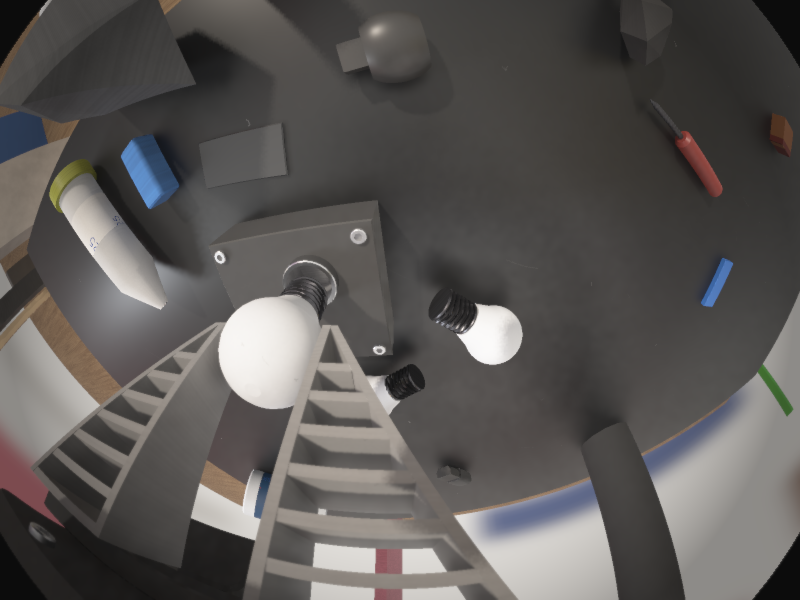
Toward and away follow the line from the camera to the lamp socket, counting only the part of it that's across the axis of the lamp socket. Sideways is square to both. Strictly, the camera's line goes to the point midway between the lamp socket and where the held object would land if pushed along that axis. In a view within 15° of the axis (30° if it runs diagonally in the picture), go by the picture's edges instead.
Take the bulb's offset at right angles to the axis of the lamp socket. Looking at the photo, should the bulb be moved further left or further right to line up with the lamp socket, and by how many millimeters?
Further left, 1.0 mm

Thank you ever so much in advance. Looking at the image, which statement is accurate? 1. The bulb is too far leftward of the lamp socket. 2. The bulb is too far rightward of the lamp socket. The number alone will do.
2

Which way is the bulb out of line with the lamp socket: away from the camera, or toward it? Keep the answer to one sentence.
It is out of line away from the camera.

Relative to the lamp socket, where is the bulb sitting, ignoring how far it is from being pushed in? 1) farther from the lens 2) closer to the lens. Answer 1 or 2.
1

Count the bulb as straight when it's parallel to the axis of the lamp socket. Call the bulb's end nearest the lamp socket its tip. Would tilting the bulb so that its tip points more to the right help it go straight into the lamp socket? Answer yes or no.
no

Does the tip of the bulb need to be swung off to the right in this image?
No.

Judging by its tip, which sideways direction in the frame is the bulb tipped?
Right

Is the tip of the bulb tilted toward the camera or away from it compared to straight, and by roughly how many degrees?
Away from the camera, 8°

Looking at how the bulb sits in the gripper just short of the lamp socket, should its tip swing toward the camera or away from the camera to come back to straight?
Its tip should swing 8° toward the camera.

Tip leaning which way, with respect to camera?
Away from the camera.
